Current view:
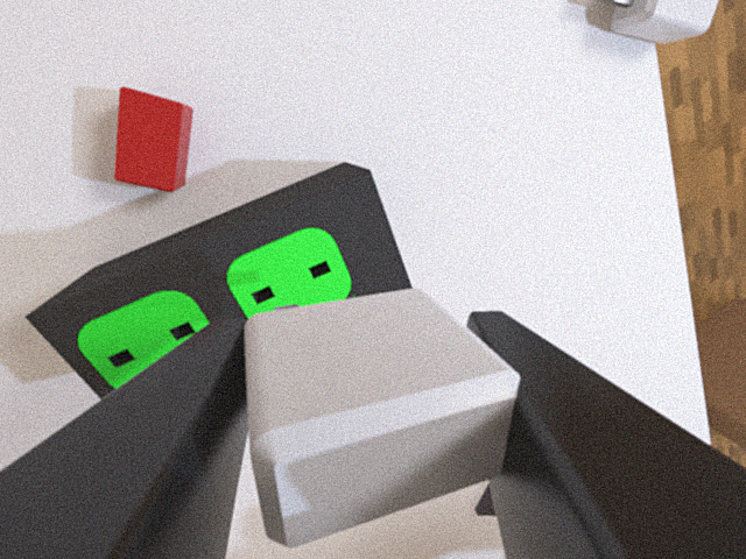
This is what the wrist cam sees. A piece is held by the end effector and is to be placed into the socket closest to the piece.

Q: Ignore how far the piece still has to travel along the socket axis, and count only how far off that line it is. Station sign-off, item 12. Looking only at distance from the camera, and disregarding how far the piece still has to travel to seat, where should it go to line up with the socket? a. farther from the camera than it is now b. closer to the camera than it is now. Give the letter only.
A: a

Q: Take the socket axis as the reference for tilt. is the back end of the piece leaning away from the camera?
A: yes

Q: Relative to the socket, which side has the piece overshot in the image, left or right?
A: Right

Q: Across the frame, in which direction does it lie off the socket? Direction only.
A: right

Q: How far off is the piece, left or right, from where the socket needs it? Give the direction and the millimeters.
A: 8.9 mm right

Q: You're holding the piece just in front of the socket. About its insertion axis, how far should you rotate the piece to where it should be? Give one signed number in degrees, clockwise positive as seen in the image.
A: -19°

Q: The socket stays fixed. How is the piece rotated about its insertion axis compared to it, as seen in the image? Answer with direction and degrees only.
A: clockwise 19 degrees

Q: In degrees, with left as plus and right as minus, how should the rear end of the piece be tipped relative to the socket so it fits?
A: +4°

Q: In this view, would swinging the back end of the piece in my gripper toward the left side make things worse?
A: No
